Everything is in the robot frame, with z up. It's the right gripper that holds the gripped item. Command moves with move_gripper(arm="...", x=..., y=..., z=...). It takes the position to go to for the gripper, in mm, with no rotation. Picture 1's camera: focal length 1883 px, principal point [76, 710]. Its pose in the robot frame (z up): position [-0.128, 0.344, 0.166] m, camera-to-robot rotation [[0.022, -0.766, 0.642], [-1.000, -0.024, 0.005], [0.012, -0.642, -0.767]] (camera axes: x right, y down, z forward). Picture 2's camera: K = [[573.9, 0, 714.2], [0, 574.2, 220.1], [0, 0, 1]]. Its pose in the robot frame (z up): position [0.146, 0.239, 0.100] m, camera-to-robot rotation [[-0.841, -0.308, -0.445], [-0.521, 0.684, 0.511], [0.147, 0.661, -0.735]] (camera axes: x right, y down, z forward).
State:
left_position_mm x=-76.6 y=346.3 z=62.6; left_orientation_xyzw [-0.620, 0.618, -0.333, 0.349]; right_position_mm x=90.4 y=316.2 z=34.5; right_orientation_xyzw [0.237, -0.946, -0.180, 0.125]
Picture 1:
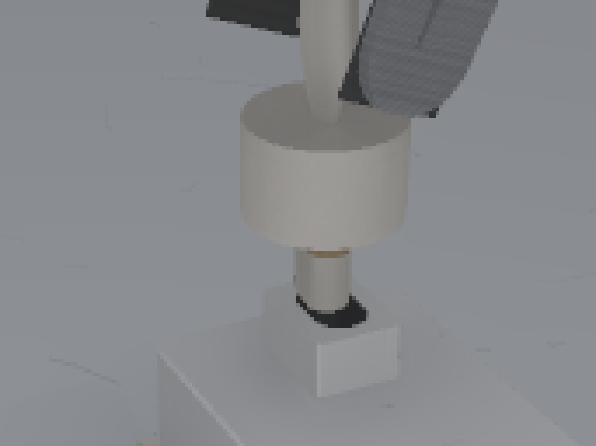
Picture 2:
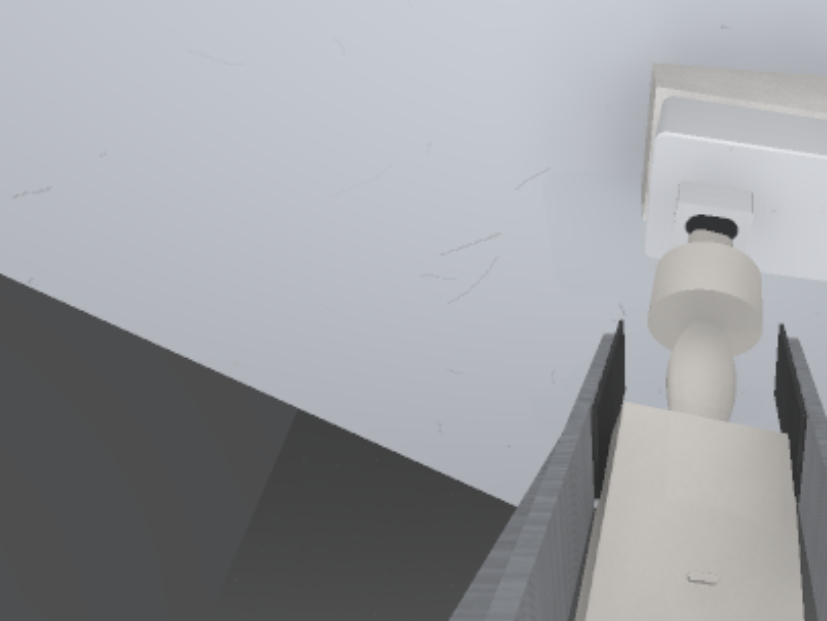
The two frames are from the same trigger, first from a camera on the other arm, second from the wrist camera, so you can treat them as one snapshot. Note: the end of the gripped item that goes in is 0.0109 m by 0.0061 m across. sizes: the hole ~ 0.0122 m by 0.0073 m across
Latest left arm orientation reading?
[-0.620, 0.618, -0.333, 0.349]
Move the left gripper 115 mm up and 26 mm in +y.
move_gripper(arm="left", x=-76.6, y=372.3, z=177.6)
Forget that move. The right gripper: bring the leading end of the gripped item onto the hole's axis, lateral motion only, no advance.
move_gripper(arm="right", x=91.2, y=314.6, z=34.5)
